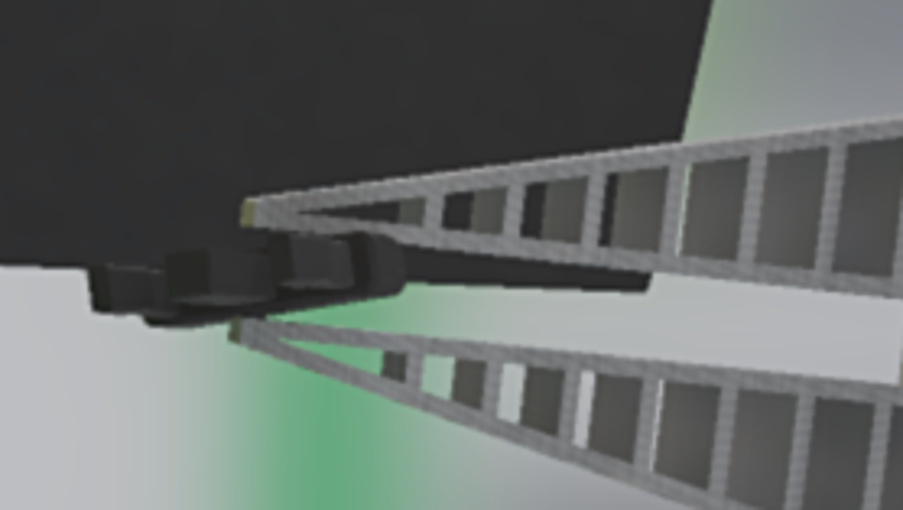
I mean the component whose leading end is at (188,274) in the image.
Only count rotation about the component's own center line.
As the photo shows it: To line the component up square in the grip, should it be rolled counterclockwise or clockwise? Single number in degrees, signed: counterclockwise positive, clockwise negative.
-15
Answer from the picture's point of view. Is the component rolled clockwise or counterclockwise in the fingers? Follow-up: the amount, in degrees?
15° counterclockwise
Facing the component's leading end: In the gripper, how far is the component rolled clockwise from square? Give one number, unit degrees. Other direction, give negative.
-15
